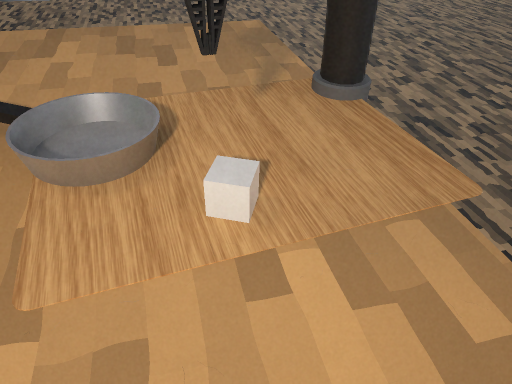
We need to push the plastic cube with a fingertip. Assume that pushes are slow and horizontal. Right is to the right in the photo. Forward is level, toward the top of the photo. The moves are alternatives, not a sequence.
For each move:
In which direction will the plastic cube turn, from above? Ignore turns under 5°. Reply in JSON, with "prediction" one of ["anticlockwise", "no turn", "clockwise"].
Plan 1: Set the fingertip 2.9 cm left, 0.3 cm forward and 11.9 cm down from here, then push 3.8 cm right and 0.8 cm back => {"prediction": "clockwise"}
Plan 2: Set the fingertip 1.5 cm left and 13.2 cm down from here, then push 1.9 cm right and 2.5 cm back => {"prediction": "anticlockwise"}
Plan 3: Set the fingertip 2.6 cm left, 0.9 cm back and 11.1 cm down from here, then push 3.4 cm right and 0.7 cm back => {"prediction": "no turn"}
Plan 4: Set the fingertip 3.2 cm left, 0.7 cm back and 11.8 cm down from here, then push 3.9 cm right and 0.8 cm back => {"prediction": "no turn"}
